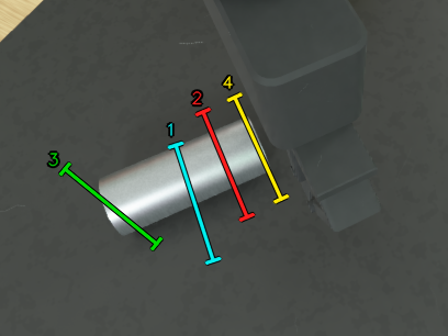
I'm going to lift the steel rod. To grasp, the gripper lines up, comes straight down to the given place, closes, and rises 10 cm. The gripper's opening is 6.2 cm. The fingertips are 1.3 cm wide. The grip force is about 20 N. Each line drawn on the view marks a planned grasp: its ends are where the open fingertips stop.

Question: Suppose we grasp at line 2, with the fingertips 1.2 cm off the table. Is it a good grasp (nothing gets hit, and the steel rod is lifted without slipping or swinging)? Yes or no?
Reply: Yes
